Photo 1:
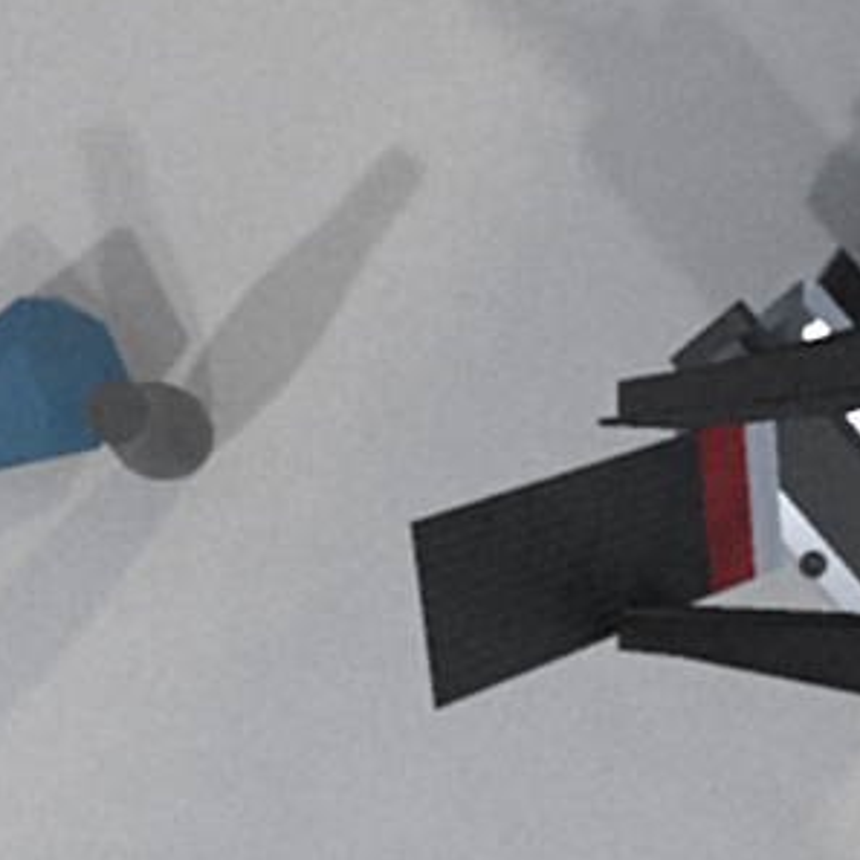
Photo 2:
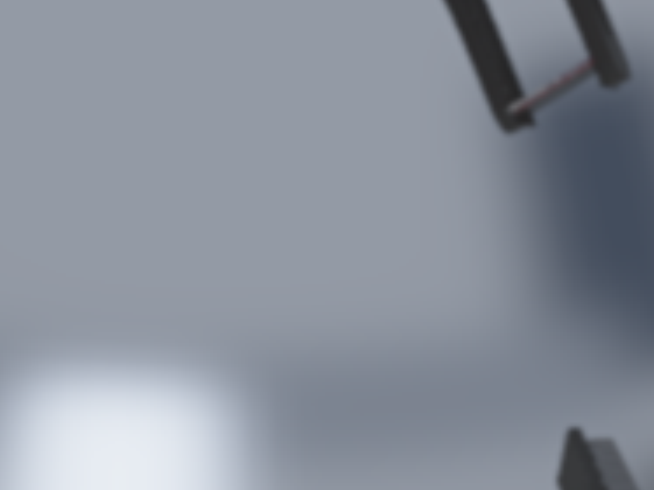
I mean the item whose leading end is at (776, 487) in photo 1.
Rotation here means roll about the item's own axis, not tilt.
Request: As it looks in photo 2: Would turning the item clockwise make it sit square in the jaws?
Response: yes
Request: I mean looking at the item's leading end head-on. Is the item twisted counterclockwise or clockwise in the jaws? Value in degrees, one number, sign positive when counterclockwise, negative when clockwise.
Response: 8
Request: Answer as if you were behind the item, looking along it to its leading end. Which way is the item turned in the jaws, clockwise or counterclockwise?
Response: clockwise
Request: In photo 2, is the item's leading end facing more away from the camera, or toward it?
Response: toward
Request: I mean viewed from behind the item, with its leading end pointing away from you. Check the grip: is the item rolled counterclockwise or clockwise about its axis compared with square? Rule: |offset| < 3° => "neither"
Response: clockwise
